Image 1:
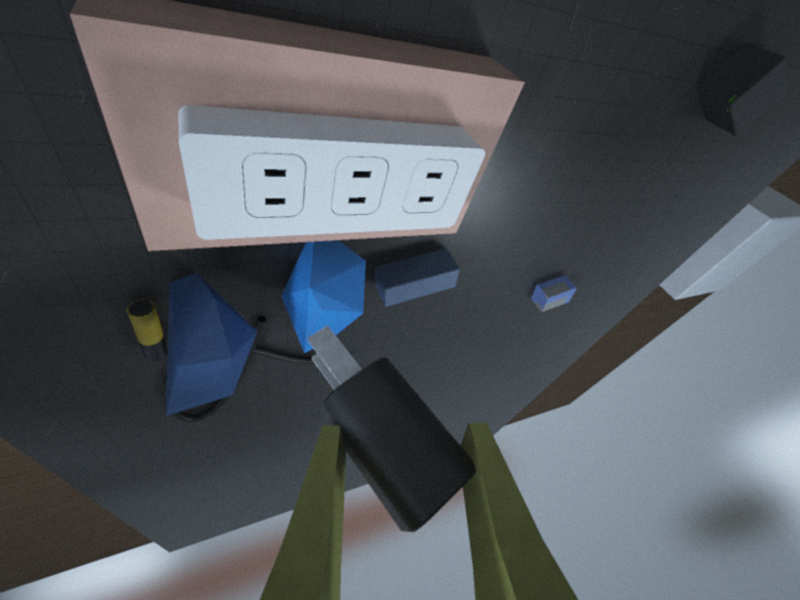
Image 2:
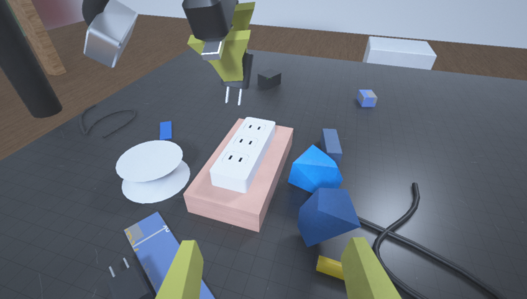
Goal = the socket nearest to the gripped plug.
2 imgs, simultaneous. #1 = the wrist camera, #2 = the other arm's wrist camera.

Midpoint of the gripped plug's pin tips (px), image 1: (319, 342)
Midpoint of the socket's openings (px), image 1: (275, 187)
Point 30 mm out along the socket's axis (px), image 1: (289, 237)
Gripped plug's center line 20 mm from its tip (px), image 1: (362, 399)
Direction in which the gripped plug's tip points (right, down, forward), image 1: [-0.63, -0.69, 0.37]
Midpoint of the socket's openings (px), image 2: (235, 158)
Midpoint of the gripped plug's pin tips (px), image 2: (232, 103)
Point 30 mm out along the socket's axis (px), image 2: (233, 138)
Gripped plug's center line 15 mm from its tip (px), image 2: (234, 88)
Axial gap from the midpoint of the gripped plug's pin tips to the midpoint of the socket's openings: 72.9 mm
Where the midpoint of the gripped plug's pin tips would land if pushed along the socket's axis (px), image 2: (236, 158)
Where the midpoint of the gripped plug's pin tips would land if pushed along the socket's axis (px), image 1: (276, 191)
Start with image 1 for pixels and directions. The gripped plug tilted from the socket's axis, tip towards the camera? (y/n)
Yes
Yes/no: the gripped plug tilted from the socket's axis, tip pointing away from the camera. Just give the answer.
No
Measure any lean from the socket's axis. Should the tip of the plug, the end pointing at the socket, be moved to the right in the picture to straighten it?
Yes
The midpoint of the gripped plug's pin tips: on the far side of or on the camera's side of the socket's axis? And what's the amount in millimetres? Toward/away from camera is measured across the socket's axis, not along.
1.6 mm to the far side
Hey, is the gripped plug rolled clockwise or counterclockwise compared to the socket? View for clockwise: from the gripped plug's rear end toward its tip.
Counterclockwise
